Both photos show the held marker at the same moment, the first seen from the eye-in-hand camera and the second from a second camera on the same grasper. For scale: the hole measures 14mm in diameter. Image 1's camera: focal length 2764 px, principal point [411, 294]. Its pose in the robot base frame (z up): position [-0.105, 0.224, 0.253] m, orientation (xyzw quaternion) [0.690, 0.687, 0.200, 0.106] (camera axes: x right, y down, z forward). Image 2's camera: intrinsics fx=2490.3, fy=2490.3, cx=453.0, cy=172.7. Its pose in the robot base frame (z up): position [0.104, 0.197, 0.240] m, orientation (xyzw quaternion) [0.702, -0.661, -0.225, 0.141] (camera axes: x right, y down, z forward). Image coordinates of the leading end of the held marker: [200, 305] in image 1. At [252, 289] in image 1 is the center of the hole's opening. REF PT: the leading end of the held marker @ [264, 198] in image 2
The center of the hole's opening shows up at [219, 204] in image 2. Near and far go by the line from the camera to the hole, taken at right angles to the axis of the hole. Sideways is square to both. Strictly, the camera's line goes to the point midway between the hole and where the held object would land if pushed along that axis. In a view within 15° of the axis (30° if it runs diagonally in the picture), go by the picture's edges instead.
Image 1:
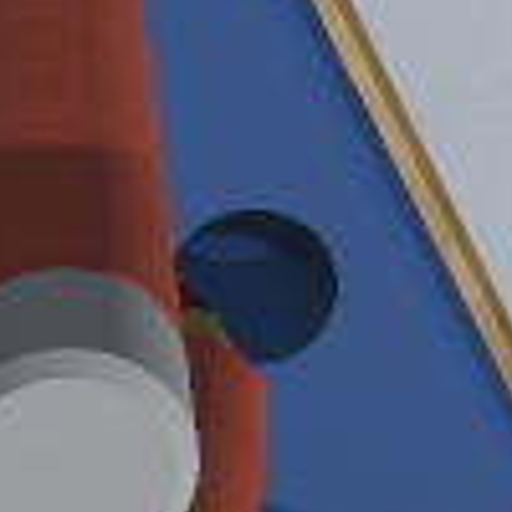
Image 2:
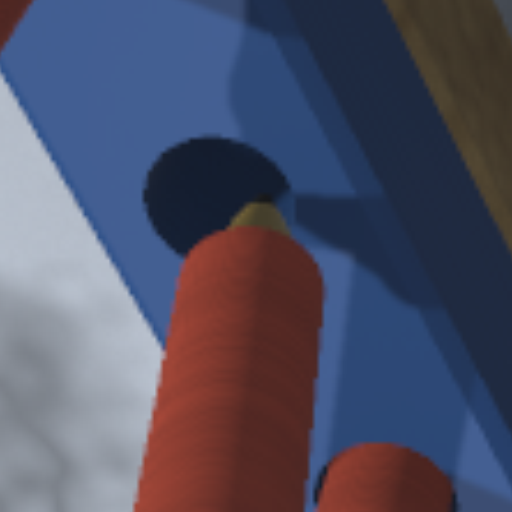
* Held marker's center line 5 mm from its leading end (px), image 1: [196, 334]
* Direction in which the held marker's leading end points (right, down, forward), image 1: [0.00, -0.46, 0.89]
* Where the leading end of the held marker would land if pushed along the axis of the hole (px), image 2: [264, 197]
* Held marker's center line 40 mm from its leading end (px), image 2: [228, 450]
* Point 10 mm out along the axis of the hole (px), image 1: [262, 343]
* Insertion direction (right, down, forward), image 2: [0.13, -0.50, 0.86]
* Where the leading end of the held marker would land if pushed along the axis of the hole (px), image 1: [200, 303]
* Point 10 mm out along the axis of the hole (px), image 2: [195, 263]
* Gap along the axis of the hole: 0.2 mm
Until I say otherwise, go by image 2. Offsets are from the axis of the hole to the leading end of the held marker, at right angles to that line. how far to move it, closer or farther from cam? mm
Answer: farther, 2.5 mm
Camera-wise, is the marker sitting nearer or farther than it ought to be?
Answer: nearer
